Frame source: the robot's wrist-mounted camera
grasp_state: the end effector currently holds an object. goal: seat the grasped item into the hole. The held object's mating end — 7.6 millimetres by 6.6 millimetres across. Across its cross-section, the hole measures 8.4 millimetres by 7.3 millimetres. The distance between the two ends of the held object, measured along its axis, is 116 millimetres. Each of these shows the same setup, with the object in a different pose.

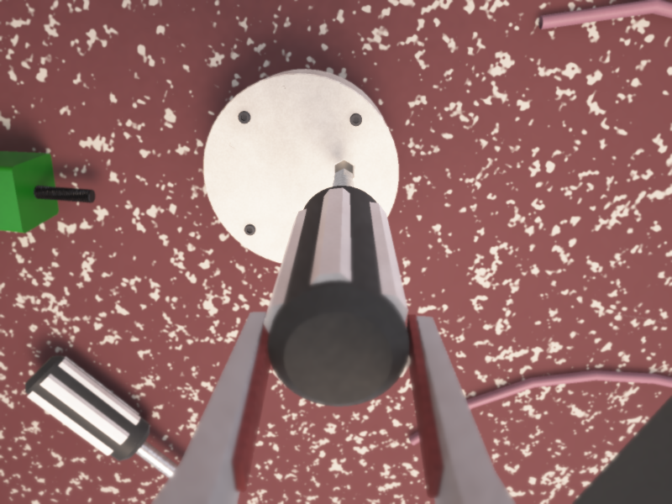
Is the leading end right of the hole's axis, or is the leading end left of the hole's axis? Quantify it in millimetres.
0.0 mm

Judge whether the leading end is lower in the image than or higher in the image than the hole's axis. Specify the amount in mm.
0.0 mm

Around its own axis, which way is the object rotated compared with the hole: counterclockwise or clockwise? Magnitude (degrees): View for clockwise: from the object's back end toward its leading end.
0 degrees

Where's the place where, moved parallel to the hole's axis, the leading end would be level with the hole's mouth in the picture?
[343, 170]

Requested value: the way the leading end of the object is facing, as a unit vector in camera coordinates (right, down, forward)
[0.02, -0.38, 0.92]

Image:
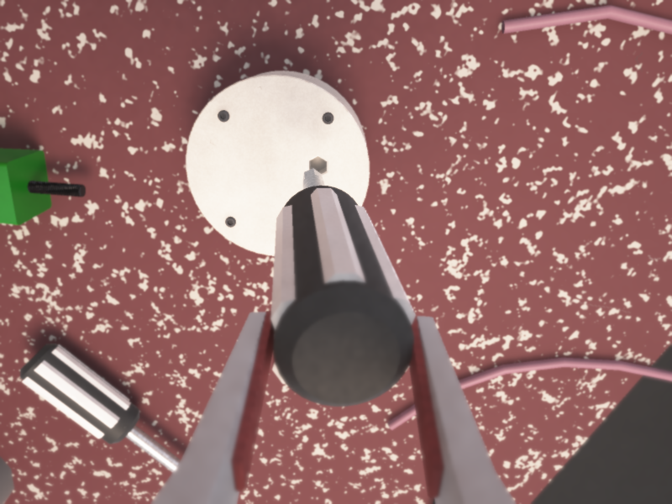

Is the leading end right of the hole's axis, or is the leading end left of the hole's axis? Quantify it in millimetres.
left, 0.7 mm

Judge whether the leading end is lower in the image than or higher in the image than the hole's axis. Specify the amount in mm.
higher, 1.5 mm

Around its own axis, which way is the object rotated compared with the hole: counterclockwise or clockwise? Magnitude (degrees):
clockwise, 8 degrees

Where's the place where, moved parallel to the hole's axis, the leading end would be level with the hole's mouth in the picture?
[316, 162]

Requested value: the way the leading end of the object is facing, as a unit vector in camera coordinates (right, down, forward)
[-0.09, -0.38, 0.92]
